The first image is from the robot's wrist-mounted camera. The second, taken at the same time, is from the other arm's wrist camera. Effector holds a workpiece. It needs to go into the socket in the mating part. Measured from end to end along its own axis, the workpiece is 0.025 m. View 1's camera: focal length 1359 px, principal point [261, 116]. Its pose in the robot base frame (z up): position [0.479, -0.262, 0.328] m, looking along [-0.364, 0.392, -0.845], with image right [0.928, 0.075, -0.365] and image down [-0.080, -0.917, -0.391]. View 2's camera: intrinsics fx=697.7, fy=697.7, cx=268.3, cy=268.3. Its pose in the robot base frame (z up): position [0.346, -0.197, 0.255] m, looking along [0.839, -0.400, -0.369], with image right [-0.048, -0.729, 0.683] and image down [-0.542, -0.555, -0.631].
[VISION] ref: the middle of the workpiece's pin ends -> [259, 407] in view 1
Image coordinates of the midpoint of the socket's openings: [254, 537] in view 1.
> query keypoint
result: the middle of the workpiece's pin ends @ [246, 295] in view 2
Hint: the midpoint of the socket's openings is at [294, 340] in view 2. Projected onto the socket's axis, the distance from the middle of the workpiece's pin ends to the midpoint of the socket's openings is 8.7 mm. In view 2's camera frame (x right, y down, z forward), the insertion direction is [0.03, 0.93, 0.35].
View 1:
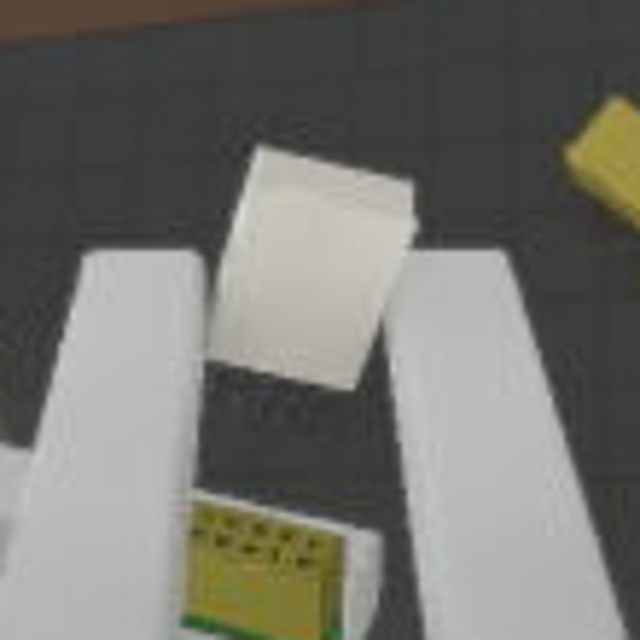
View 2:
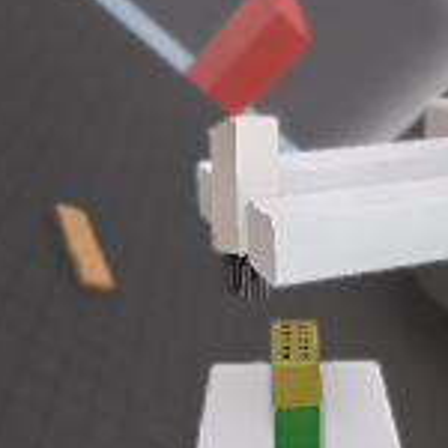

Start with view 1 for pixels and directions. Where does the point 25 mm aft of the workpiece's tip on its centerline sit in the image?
[335, 185]
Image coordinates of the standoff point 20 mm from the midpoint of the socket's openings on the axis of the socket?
[251, 348]
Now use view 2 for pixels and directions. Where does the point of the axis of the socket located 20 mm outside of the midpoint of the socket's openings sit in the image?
[292, 216]
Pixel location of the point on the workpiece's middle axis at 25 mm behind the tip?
[241, 125]
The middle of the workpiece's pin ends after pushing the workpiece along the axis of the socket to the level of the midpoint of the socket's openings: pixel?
[248, 347]
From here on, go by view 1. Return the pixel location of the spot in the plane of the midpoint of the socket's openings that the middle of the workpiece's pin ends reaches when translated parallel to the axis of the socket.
[260, 483]
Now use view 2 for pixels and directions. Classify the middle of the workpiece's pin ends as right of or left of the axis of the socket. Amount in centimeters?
left, 0.7 cm
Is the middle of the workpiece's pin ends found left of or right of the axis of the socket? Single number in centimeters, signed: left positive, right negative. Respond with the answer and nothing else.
0.7
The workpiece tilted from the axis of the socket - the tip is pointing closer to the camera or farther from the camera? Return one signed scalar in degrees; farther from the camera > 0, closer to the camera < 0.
-16
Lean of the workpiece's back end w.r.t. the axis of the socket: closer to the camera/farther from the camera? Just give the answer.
farther
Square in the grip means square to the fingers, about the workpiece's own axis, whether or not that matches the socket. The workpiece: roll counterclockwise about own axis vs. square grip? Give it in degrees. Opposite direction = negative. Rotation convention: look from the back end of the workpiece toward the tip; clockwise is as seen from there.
-1
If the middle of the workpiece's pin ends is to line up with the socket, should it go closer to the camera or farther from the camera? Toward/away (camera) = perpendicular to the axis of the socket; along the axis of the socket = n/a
farther
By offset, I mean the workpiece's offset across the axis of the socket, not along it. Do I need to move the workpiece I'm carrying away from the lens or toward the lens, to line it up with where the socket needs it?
I need to move it away from the lens.
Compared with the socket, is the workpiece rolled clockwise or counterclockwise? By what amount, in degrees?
counterclockwise, 21°
